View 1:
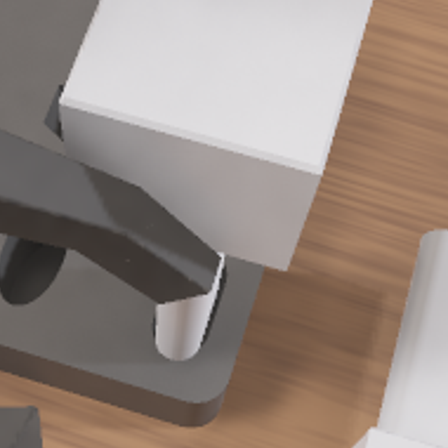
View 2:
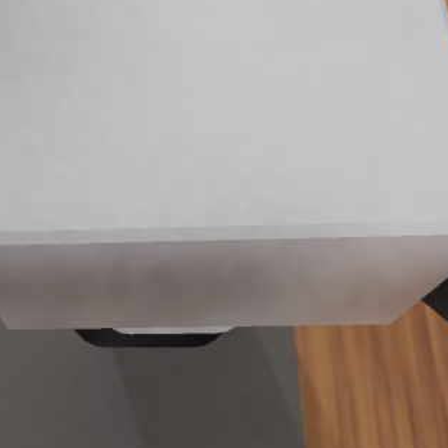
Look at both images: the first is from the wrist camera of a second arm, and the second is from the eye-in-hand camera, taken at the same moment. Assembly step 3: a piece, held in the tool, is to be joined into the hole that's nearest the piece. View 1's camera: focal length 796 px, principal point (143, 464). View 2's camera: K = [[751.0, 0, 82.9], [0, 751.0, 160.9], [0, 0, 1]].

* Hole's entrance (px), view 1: (190, 300)
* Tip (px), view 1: (187, 312)
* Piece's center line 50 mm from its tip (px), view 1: (198, 232)
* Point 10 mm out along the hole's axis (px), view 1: (191, 286)
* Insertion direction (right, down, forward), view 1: [-0.01, 0.26, 0.96]
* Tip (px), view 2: (172, 303)
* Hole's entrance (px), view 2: (148, 308)
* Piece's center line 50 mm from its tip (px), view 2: (178, 237)
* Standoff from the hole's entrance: 2.9 mm
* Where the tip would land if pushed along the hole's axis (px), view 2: (171, 306)
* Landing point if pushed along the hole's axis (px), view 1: (186, 316)
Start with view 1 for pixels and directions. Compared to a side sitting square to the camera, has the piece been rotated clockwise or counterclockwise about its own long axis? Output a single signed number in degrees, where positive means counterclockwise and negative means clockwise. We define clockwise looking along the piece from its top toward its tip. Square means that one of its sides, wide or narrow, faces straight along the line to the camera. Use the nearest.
-9.3
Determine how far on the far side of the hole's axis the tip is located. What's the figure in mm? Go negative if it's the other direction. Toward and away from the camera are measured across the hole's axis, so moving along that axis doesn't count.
-6.0
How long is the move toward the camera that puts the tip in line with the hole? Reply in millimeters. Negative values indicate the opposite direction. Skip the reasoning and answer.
-6.0
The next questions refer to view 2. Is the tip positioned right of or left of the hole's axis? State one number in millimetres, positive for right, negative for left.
6.0
